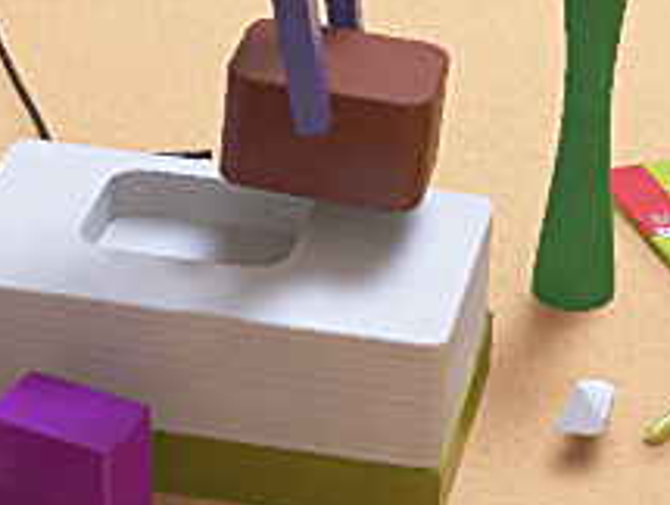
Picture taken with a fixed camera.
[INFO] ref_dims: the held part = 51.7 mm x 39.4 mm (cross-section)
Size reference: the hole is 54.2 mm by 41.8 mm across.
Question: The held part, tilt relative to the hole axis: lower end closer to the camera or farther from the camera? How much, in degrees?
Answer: 2 degrees closer

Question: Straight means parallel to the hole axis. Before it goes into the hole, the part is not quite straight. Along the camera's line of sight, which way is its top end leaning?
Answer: Away from the camera

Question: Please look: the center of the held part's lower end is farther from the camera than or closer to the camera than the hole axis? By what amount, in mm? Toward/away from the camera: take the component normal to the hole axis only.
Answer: 7.2 mm farther

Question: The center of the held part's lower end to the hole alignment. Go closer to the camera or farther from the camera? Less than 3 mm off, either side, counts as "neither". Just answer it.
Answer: closer

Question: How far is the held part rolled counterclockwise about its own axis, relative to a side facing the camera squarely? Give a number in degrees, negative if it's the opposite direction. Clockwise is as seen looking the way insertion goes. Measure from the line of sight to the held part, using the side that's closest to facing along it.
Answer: -8

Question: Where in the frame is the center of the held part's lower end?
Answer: [328, 166]

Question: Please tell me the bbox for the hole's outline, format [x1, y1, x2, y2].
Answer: [69, 165, 320, 271]

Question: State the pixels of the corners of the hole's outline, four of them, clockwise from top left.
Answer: [116, 165], [320, 191], [283, 271], [69, 243]

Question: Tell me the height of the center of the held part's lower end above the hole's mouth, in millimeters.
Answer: 10.9

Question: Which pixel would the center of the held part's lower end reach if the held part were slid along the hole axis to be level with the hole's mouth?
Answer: [327, 204]

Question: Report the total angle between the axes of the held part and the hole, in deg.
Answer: 4
